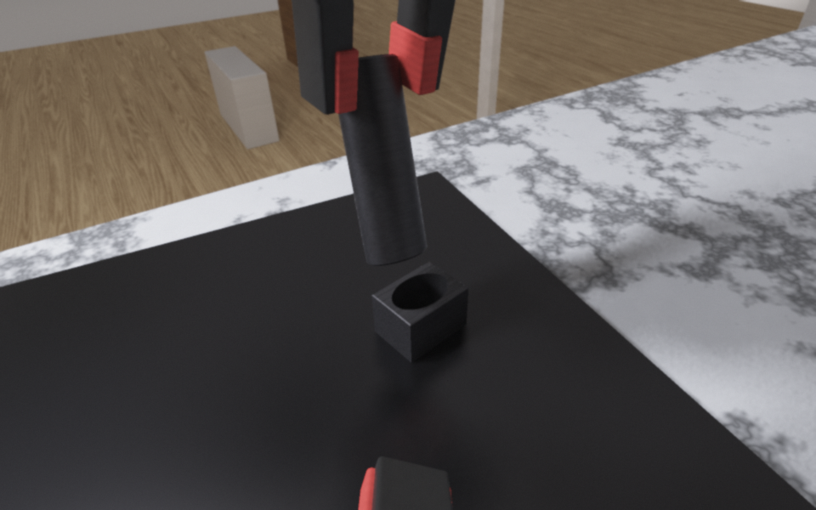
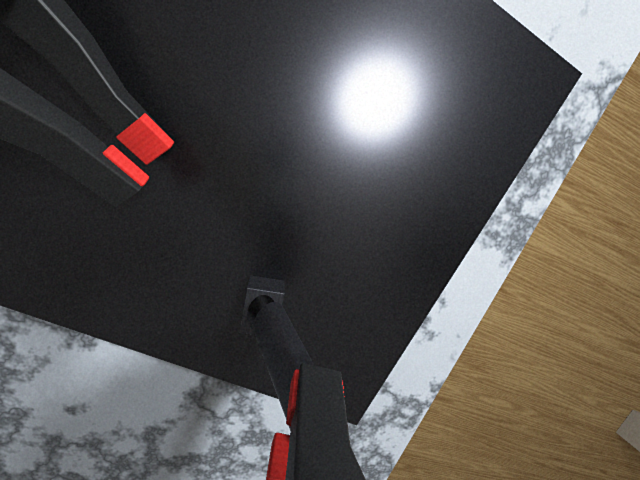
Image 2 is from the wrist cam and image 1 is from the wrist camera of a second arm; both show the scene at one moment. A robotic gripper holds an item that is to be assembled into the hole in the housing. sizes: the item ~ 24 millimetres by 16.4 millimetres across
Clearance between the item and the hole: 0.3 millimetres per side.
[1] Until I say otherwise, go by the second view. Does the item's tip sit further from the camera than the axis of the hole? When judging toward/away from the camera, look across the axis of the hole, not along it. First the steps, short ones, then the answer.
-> The second view: tip at (268, 319), hole at (261, 313)
The first view: tip at (397, 255), hole at (420, 290)
Let g be the gap along the axis, d the offset away from the second view's camera, and s the offset to the right in the second view
s ≈ 4.2 mm
In the second view it looks 2.8 mm out along the axis: 0.48 g + 0.88 d - 0.02 s = 2.8
In the first view it looks 12.5 mm out along the axis: 0.75 g + 0.48 d + 0.46 s = 12.5
Solving: g = 18.4 mm, d = -6.8 mm
Answer: no

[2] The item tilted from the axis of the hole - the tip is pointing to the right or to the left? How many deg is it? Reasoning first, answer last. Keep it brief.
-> Tip at (268, 319)
30 mm back along its center line: (287, 361)
If it were straight, that would be at (266, 354)
The difference has a component of 22.4 px to the right
At about 2.25 px/mm, that's 22.4 / 2.25 = 10.0 mm
Its rear end leans asin(10.0 / 30) = 19° that way, so its tip points to the left
Answer: left, 19°

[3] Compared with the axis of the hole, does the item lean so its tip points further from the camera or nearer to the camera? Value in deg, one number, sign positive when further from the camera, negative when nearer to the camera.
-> -10

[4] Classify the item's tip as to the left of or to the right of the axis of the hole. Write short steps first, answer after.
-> Tip at (268, 319), hole at (261, 313)
Gap along the axis ≈ 18.7 mm
Pushed straight in, it lands at (269, 303)
Its miss has a component of 7.1 px to the right
Scale that way ≈ 1.7 px/mm
Offset = 7.1 / 1.7 = 4.2 mm
Answer: right

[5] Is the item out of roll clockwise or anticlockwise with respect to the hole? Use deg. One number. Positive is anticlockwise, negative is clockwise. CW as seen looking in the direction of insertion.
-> -3

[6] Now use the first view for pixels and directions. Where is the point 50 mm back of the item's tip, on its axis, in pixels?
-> (372, 111)

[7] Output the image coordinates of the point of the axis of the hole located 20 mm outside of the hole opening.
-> (419, 248)

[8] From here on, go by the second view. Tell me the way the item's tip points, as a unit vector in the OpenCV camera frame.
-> [-0.42, -0.42, 0.80]

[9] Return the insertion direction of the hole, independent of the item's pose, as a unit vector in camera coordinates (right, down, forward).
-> [-0.12, -0.26, 0.96]

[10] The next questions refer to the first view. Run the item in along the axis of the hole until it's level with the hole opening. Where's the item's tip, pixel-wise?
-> (399, 295)

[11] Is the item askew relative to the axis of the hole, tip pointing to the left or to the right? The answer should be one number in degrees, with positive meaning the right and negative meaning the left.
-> 7

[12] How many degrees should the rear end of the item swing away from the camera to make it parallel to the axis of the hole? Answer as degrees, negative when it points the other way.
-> -20

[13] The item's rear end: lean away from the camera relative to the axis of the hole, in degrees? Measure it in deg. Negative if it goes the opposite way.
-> 20
